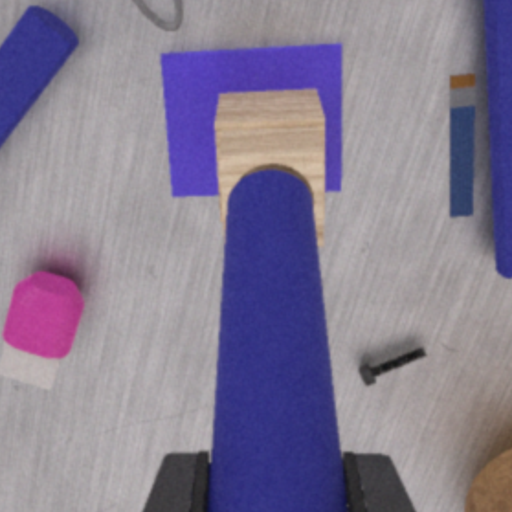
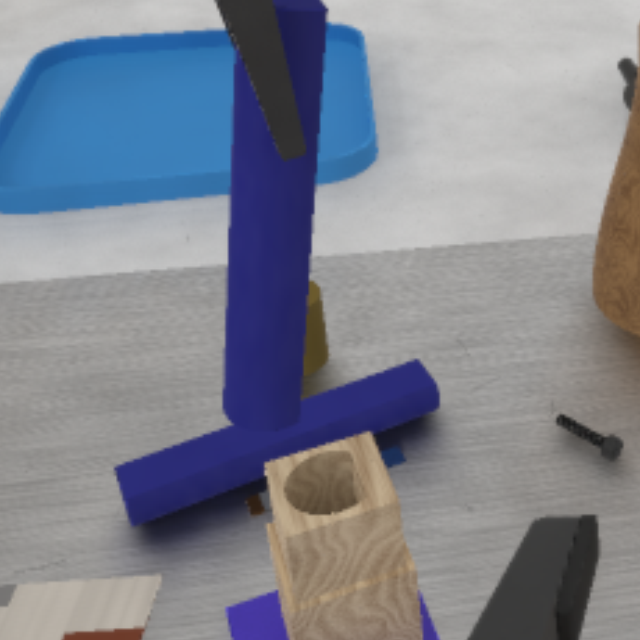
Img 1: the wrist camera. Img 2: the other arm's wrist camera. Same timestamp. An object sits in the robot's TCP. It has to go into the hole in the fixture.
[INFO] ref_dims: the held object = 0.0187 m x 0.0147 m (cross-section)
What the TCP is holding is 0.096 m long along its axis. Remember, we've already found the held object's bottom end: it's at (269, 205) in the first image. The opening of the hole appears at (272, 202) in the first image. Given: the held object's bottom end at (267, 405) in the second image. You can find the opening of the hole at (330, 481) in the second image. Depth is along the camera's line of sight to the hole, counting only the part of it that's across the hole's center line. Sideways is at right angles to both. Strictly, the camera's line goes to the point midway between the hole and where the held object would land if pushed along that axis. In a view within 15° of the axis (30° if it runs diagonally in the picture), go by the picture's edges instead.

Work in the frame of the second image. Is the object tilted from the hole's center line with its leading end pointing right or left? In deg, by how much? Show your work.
Leading end at (267, 405)
50 mm back along its center line: (278, 209)
If it were straight, that would be at (235, 213)
The difference has a component of 43.2 px right
At about 5.21 px/mm, that's 43.2 / 5.21 = 8.3 mm
Its tail end leans asin(8.3 / 50) = 10° that way, so its leading end points left
Answer: left, 10 degrees

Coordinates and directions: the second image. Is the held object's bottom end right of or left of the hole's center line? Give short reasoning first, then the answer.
Leading end at (267, 405), hole at (330, 481)
Gap along the axis ≈ 28.2 mm
Pushed straight in, it lands at (283, 498)
Its miss has a component of 49.7 px left
Scale that way ≈ 4.47 px/mm
Offset = 49.7 / 4.47 = 11.1 mm
Answer: left

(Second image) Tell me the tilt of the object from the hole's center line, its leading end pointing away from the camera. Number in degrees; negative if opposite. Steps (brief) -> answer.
If it were straight, the object would be seen about 51° from end-on
It's seen about 52° from end-on
Its tail end leans 52 - 51 = 1° away from the camera, so its leading end points toward the camera
Answer: -1

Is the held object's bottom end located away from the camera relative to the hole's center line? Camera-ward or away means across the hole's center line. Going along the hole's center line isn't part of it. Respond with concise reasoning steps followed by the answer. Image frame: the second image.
The second image: leading end at (267, 405), hole at (330, 481)
The first image: leading end at (269, 205), hole at (272, 202)
Let g be the gap along the axis, d the offset away from the second image's camera, and s the offset to the right in the second image
s ≈ -11.1 mm
In the second image it looks 19.0 mm out along the axis: 0.73 g + 0.68 d + 0.02 s = 19.0
In the first image it looks -0.6 mm across the axis (right is positive): 0.99 d - 0.12 s = -0.6
Solving: g = 28.1 mm, d = -2.0 mm
Answer: no

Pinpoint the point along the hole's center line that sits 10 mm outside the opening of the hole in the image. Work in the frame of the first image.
(273, 218)

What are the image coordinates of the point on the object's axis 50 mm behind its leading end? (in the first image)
(273, 372)

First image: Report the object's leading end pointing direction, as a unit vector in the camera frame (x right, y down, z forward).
[0.09, -0.53, 0.84]

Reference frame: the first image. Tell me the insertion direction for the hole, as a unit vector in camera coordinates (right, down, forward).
[0.10, -0.38, 0.92]

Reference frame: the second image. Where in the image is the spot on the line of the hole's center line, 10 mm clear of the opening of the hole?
(326, 449)

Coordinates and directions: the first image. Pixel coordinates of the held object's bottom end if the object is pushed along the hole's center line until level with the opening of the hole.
(267, 161)

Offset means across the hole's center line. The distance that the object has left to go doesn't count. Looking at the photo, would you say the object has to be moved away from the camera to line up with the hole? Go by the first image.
Yes

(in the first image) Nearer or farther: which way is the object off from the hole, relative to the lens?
Nearer
